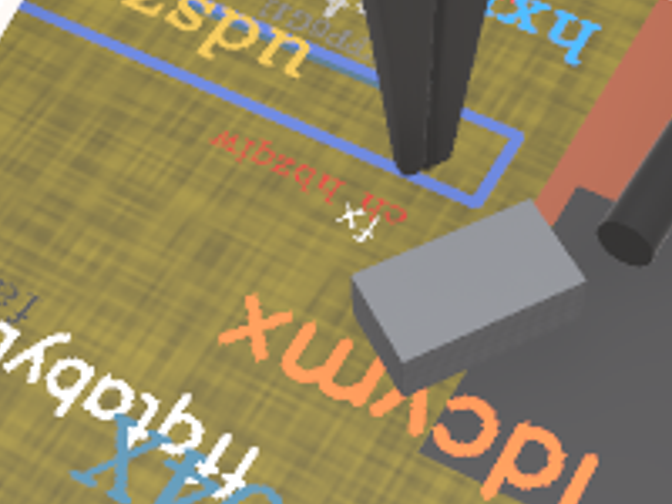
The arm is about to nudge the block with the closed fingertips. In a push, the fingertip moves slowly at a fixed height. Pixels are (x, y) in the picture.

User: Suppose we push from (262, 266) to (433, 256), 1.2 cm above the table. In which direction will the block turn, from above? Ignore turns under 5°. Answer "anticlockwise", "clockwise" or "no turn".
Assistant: no turn
